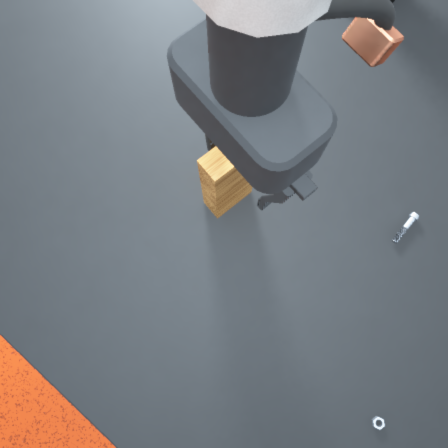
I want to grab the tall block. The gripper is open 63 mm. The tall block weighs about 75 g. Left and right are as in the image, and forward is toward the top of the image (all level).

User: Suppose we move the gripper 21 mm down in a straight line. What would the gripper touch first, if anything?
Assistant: Nothing
